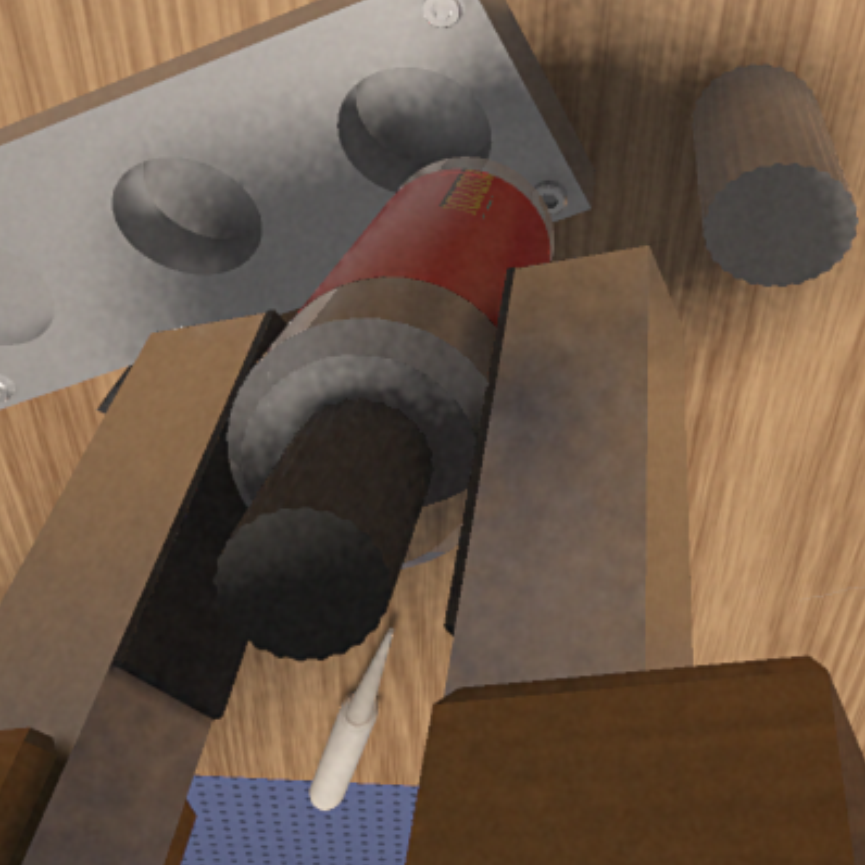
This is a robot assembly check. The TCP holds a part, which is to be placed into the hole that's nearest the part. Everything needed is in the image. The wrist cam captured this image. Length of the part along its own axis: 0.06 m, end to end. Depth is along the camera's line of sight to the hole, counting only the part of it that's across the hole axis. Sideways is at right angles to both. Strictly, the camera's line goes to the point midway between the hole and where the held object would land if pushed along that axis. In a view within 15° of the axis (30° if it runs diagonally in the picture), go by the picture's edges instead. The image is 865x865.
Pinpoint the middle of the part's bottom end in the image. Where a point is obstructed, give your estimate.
(471, 233)

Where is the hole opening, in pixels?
(414, 134)

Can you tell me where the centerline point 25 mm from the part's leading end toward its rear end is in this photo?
(428, 324)

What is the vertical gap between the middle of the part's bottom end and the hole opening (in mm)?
28

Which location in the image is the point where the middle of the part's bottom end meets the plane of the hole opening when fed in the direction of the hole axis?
(503, 123)

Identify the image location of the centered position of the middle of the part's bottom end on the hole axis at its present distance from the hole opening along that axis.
(363, 246)

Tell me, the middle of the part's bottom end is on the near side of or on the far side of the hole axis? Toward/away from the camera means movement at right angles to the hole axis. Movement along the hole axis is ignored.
near side

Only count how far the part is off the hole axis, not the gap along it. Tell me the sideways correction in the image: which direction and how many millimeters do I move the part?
Left, 13 mm

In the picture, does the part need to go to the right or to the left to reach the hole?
It needs to go to the left.

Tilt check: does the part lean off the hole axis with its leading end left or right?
right

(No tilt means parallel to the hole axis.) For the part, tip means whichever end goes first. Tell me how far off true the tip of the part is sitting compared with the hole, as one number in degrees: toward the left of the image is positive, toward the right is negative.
-5°

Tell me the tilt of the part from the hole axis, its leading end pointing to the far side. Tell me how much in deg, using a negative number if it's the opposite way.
+16

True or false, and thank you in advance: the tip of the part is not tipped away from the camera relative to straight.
False

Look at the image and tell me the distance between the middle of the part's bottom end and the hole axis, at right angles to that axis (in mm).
15
